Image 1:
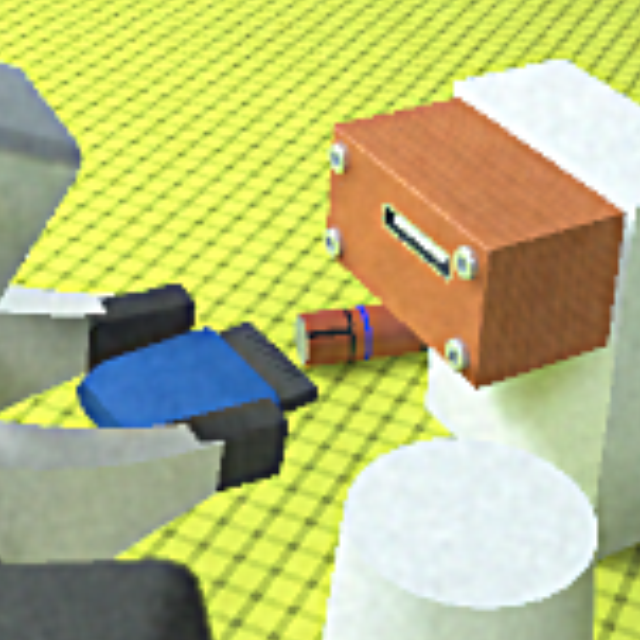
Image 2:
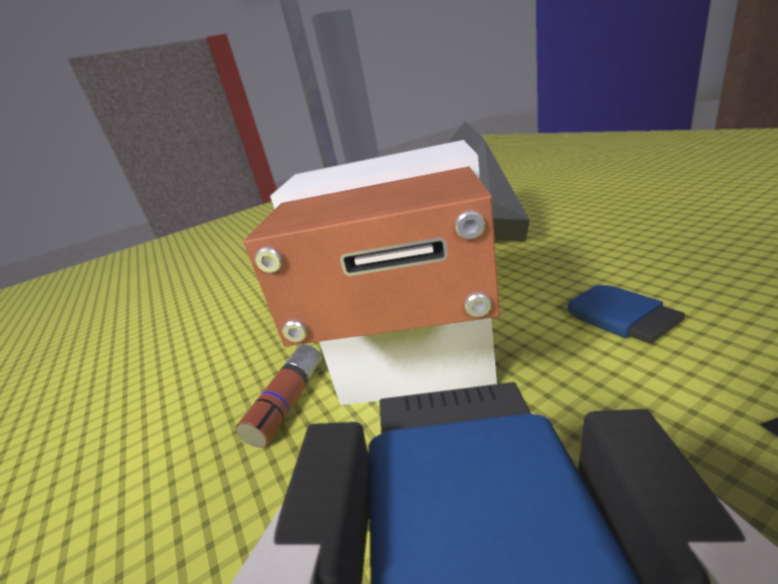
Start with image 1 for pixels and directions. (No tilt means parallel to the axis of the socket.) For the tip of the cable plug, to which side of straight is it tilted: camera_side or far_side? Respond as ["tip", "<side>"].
["tip", "far_side"]

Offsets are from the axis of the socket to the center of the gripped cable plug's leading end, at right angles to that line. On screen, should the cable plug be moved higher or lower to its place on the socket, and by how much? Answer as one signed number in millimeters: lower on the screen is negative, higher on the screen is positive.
+15.7 mm

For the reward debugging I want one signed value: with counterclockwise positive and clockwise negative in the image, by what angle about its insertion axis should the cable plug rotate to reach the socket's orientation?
4°

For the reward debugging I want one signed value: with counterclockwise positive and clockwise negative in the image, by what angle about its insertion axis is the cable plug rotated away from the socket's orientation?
-4°

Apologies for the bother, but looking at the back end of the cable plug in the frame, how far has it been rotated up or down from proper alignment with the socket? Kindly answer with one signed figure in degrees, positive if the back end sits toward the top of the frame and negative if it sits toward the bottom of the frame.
-3°

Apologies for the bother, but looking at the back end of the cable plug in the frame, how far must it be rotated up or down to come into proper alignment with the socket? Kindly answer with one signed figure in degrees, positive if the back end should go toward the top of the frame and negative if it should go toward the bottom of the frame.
+3°

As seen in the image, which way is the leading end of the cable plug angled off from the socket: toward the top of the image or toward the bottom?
top
